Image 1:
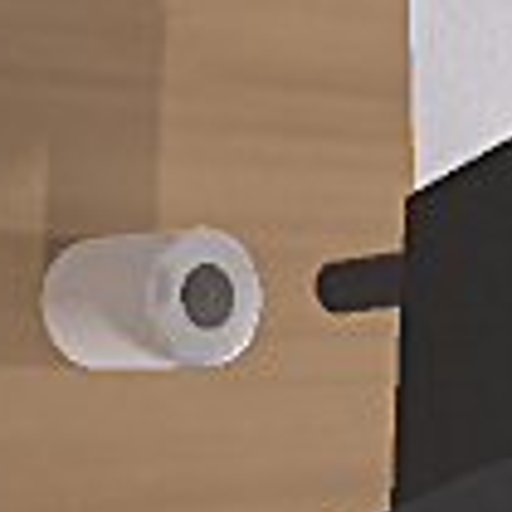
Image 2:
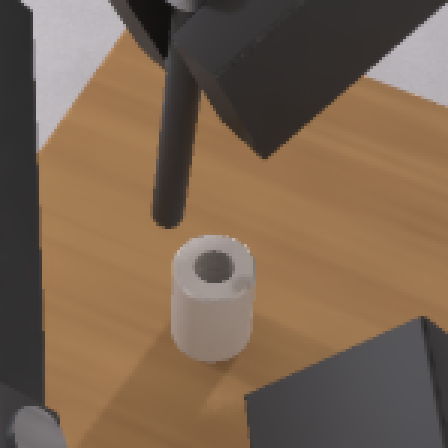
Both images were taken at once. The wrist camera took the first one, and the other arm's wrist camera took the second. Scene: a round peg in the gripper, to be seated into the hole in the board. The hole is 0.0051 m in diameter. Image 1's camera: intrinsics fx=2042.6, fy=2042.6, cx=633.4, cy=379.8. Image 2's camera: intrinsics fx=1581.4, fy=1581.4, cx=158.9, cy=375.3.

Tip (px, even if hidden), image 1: [332, 288]
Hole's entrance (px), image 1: [208, 296]
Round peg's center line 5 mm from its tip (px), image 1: [370, 283]
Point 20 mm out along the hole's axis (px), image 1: [379, 284]
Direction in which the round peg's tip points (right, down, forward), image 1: [-0.69, 0.05, 0.73]
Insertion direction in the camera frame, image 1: [-0.75, 0.01, 0.66]
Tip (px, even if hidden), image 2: [167, 216]
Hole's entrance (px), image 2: [214, 266]
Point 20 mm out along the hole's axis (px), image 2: [219, 168]
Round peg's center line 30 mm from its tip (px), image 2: [186, 66]
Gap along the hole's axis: 7.0 mm
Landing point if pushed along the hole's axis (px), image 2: [167, 249]
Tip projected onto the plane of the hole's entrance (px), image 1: [275, 292]
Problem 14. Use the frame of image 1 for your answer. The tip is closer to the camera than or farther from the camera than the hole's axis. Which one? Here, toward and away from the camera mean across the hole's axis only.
Farther
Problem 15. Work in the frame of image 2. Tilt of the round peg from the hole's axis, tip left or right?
Left
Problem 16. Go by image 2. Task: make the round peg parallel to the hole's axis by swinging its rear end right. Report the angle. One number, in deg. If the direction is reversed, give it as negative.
-3.6
